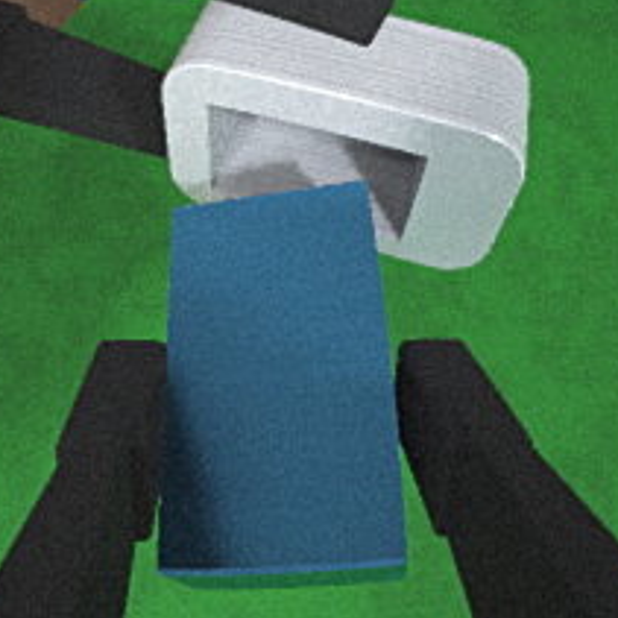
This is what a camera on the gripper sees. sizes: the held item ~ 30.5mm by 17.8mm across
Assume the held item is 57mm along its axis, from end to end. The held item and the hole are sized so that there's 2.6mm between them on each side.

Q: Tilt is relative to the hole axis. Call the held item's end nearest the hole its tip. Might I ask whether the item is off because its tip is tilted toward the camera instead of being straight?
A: No
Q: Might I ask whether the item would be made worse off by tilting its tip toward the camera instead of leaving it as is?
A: No
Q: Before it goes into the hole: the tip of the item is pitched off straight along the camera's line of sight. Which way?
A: Away from the lens
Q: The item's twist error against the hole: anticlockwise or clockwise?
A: The twist error is anticlockwise.
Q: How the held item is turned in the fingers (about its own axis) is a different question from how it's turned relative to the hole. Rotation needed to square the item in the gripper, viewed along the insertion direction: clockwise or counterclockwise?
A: Clockwise
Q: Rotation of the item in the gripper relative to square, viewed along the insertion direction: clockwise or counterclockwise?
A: Counterclockwise
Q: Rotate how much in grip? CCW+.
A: -13.7°
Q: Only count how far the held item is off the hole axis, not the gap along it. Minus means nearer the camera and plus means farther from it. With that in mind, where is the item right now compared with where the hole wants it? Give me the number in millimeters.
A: +3 mm
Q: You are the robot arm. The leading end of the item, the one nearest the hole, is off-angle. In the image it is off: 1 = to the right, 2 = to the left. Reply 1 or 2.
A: 2
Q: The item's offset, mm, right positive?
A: -2 mm
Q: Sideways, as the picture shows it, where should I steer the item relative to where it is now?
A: Further right
